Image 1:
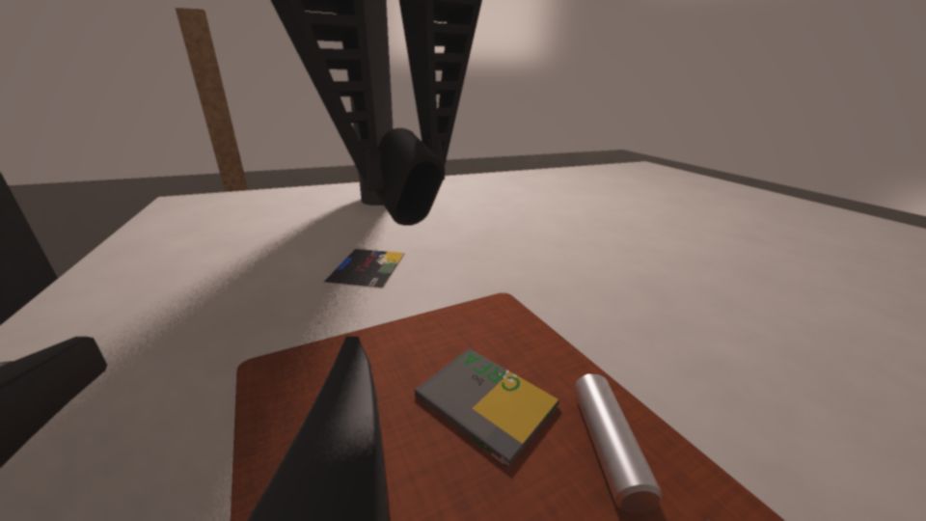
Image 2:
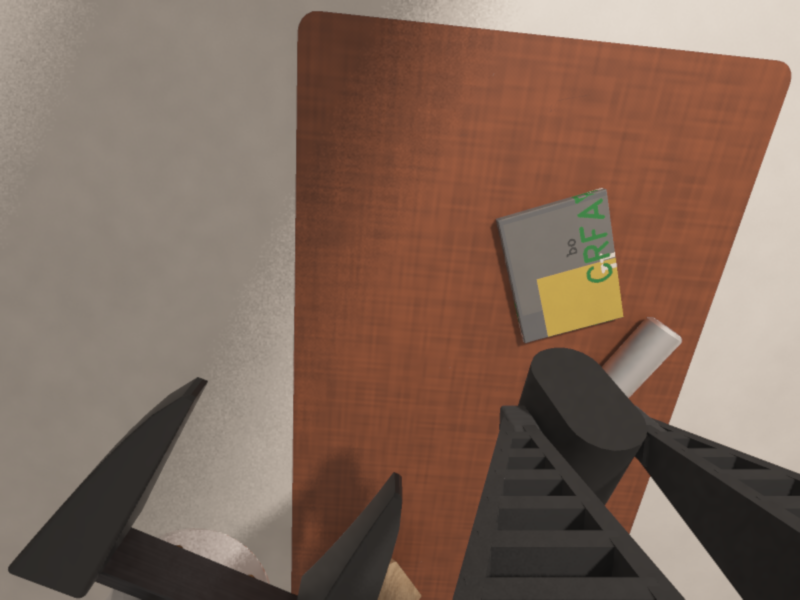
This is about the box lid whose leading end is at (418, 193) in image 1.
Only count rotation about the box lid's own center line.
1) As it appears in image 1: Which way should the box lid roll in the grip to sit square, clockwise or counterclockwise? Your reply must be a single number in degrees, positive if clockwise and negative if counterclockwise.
-16
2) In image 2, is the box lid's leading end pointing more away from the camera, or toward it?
Away
